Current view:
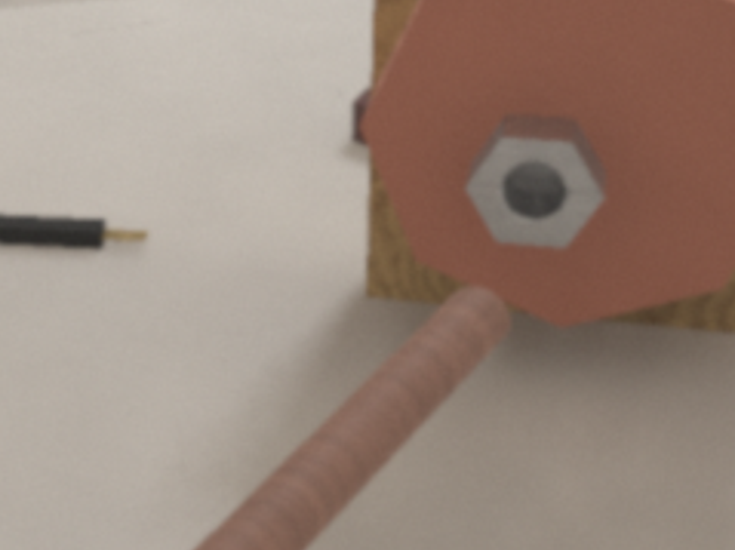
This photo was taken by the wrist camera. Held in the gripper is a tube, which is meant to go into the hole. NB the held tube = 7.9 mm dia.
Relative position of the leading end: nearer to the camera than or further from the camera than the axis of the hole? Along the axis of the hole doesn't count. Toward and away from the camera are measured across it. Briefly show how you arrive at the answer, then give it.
Leading end at [478, 315], hole at [533, 193]
Gap along the axis ≈ 36.5 mm
Pushed straight in, it lands at [500, 208]
Its miss has a component of 21.2 px further from the camera
Scale that way ≈ 6.6 px/mm
Offset = 21.2 / 6.6 = 3.2 mm
Answer: further
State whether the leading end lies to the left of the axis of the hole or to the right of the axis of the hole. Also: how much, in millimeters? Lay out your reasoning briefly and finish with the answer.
Leading end at [478, 315], hole at [533, 193]
Gap along the axis ≈ 36.5 mm
Pushed straight in, it lands at [500, 208]
Its miss has a component of 29.8 px to the left
Scale that way ≈ 7.62 px/mm
Offset = 29.8 / 7.62 = 3.9 mm
Answer: left, 3.9 mm
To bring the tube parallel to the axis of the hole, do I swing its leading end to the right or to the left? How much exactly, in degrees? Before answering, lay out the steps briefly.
Leading end at [478, 315]
50 mm back along its center line: [299, 500]
If it were straight, that would be at [437, 517]
The difference has a component of 140.8 px to the left
At about 10.06 px/mm, that's 140.8 / 10.06 = 14.0 mm
Its tail end leans asin(14.0 / 50) = 16° that way, so its leading end points to the right
Answer: left, 16°
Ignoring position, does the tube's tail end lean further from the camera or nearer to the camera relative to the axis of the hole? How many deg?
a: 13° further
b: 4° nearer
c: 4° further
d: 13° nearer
c
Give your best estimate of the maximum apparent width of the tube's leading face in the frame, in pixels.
66 px
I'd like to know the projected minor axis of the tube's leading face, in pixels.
53 px
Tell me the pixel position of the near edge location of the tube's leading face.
[483, 288]
